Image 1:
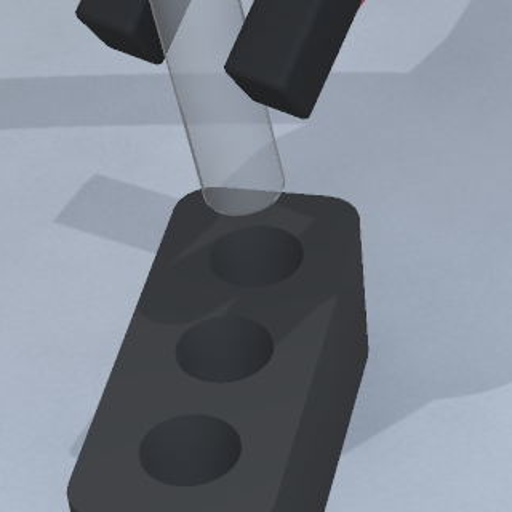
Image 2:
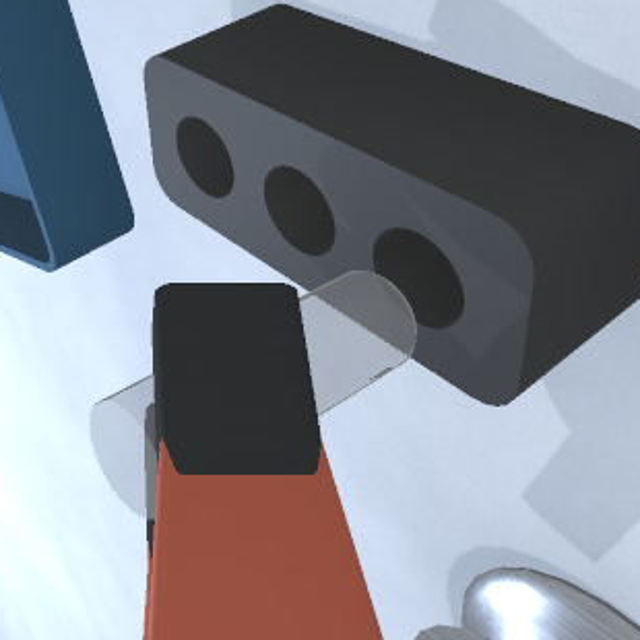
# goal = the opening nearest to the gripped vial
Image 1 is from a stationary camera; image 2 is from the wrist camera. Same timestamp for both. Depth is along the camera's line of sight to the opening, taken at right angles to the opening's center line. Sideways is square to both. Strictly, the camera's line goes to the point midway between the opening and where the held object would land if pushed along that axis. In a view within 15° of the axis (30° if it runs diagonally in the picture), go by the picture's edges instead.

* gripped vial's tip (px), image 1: [245, 193]
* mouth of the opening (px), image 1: [256, 256]
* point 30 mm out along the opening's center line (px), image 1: [238, 90]
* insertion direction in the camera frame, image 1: [0.03, 0.71, 0.71]
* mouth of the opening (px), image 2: [416, 278]
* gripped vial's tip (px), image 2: [377, 315]
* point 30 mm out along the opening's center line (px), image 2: [238, 396]
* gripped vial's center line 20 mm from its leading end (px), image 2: [258, 383]
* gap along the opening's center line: 9.8 mm
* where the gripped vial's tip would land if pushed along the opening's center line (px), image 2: [432, 279]
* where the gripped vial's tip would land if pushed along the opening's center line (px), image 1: [251, 245]
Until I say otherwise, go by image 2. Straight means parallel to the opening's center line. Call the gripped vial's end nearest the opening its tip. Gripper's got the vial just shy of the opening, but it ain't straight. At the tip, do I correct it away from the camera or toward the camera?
Toward
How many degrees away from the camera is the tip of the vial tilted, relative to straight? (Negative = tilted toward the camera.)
8°
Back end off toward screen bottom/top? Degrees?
Toward screen top, 3°
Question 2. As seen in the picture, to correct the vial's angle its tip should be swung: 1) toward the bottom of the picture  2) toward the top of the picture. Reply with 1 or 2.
2
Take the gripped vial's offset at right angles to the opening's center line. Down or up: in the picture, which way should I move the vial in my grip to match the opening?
up
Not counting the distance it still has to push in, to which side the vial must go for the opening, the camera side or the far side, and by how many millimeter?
To the far side, 2.4 mm.
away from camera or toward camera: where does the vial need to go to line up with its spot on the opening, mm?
away from camera, 2.4 mm
